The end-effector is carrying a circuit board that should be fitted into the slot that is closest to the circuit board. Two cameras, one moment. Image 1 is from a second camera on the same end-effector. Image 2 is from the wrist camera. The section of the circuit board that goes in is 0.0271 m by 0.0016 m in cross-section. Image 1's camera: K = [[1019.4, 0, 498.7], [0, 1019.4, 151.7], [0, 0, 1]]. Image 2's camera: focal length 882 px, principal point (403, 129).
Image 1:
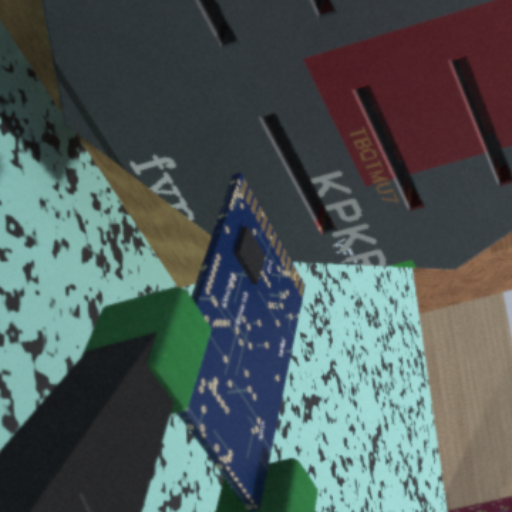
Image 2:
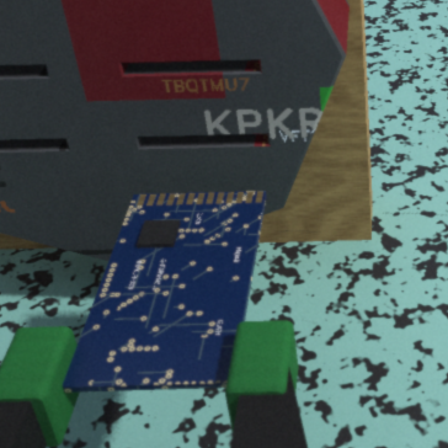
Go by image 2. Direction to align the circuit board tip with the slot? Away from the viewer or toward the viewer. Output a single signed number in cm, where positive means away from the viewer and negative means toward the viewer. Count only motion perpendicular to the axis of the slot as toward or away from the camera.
-0.34
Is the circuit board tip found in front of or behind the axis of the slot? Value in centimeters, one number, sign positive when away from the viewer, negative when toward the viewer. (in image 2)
0.34
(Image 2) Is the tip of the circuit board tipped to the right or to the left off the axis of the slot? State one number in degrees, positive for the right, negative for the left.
0
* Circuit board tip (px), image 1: (270, 231)
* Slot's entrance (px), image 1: (299, 176)
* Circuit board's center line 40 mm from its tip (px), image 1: (225, 400)
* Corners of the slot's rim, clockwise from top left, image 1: (260, 118), (274, 114), (335, 229), (322, 233)
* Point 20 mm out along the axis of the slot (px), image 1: (283, 242)
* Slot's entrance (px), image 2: (203, 141)
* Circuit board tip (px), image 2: (200, 195)
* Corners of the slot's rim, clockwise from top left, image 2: (137, 137), (267, 134), (268, 144), (139, 147)
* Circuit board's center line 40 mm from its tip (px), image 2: (160, 341)
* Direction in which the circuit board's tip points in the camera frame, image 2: [-0.02, -0.56, 0.83]
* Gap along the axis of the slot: 1.37 cm
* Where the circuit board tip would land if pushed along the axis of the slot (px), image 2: (211, 156)
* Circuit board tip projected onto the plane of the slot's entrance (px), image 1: (282, 186)
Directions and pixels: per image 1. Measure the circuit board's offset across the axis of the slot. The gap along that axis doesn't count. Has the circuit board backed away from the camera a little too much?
Yes
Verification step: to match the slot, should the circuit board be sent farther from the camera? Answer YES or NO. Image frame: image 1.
NO
